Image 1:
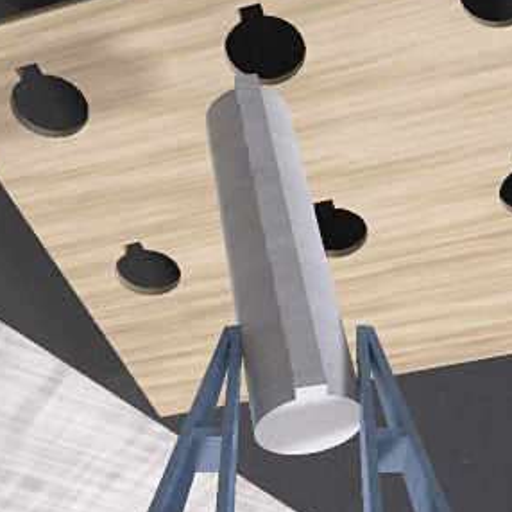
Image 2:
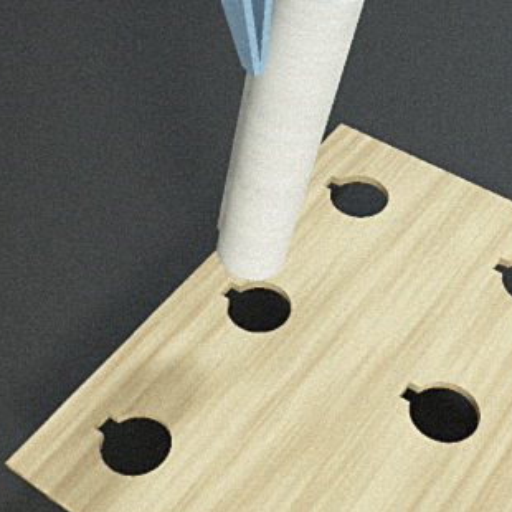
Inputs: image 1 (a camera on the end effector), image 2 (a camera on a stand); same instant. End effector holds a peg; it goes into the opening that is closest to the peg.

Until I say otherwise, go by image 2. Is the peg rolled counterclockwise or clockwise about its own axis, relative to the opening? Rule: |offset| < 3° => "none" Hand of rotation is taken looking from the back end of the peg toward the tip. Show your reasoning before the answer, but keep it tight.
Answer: Across its tip, its midline runs from (227, 228) to (274, 280)
Matched to the opening, that would run from (219, 233) to (282, 275)
So it's rolled about 17° clockwise
So: clockwise
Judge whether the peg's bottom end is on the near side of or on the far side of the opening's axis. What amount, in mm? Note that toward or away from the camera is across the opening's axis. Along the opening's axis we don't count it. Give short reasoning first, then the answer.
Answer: Image 2: tip at (250, 254), opening at (259, 306)
Image 1: tip at (247, 118), opening at (265, 51)
Let g be the gap along the axis, d the offset away from image 2's camera, and s the offset to the right in image 2
s ≈ -2.1 mm
In image 2 it looks 13.6 mm out along the axis: 0.62 g + 0.79 d + 0.01 s = 13.6
In image 1 it looks 14.1 mm out along the axis: 0.54 g - 0.71 d + 0.46 s = 14.1
Solving: g = 24.9 mm, d = -2.3 mm
So: near side, 2.3 mm
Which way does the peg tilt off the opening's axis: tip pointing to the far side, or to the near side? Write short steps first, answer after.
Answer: If it were straight, the peg would be seen about 42° from end-on
It's seen about 45° from end-on
Its back end leans 45 - 42 = 3° to the far side, so its tip points to the near side
So: near side
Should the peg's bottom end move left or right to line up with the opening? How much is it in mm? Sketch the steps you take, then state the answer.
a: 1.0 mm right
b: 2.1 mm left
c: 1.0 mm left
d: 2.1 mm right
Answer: Tip at (250, 254), opening at (259, 306)
Gap along the axis ≈ 25.0 mm
Pushed straight in, it lands at (252, 313)
Its miss has a component of 7.3 px left
Scale that way ≈ 3.47 px/mm
Offset = 7.3 / 3.47 = 2.1 mm
So: d
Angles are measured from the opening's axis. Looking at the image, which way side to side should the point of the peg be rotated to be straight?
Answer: Right
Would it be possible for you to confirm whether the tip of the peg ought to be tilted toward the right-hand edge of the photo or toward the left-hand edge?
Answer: It ought to be tilted toward the right-hand edge.
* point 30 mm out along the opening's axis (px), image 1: (261, 131)
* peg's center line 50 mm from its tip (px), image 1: (286, 309)
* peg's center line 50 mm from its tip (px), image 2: (292, 86)
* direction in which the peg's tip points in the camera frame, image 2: [-0.18, 0.55, 0.82]
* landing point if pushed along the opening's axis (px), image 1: (252, 53)
